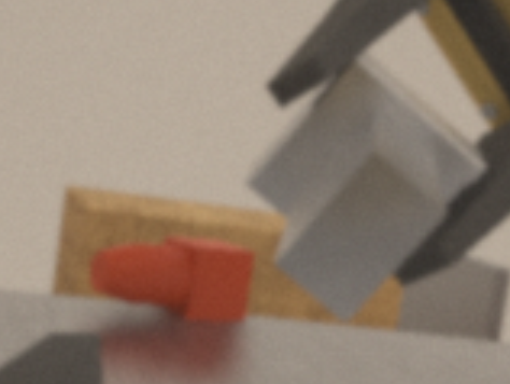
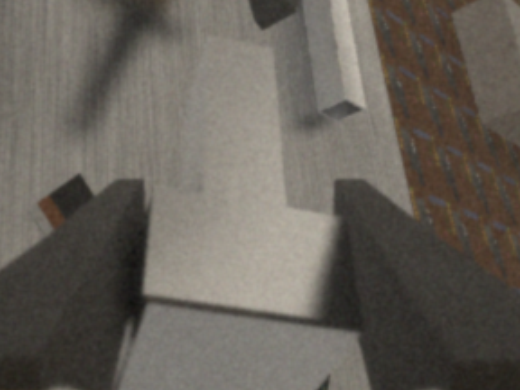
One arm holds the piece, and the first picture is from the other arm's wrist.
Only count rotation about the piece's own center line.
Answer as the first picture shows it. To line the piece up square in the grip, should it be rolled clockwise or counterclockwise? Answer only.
clockwise

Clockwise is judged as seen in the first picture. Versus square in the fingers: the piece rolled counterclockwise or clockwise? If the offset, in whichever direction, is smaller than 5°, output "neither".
counterclockwise

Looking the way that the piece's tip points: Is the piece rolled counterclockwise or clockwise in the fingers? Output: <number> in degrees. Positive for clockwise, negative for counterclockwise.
15

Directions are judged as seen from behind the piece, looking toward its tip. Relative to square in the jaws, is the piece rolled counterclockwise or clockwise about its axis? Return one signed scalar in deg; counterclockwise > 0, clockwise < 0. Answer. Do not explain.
-15
